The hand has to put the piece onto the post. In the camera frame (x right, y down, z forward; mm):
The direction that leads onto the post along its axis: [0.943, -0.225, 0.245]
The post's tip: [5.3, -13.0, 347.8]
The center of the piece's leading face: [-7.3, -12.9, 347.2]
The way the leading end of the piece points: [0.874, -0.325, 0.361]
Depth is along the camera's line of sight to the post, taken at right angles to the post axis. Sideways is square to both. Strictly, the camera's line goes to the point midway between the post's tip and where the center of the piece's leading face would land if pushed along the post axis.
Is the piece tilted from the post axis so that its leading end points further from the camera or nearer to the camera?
further

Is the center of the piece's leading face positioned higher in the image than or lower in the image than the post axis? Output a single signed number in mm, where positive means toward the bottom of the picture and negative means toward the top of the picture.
-2.7

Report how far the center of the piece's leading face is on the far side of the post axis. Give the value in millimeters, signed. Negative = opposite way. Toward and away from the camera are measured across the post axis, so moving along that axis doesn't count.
2.6

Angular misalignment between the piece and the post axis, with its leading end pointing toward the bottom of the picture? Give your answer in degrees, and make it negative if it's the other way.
-6.2
